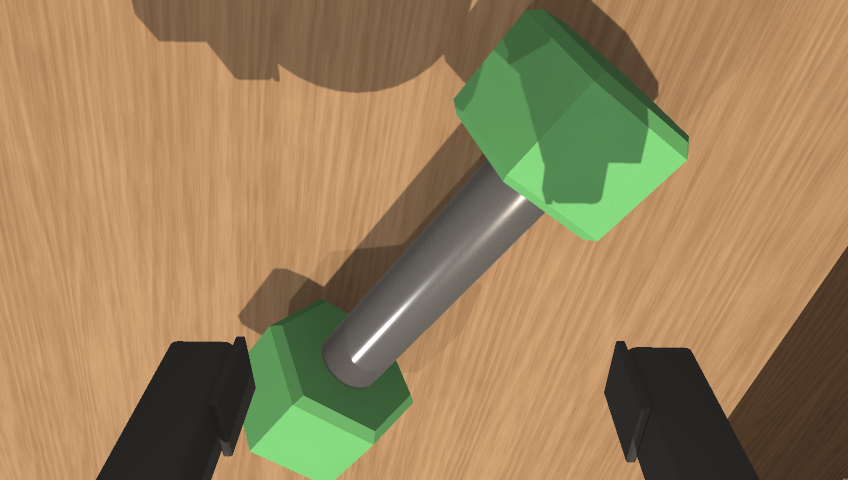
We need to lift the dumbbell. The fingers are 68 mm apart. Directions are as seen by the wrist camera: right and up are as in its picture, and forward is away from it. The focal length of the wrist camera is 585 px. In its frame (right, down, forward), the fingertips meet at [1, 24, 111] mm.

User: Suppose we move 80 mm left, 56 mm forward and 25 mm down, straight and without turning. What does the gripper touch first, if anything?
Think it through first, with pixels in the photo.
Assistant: Path of the gripper's tip: [429, 364] to [147, 412]
Height above the table: 107 mm to 76 mm
Nothing is in the way.
Answer: Nothing

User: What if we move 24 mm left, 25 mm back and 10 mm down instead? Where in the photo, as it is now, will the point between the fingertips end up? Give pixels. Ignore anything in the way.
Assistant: [271, 469]

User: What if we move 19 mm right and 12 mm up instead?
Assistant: [528, 299]
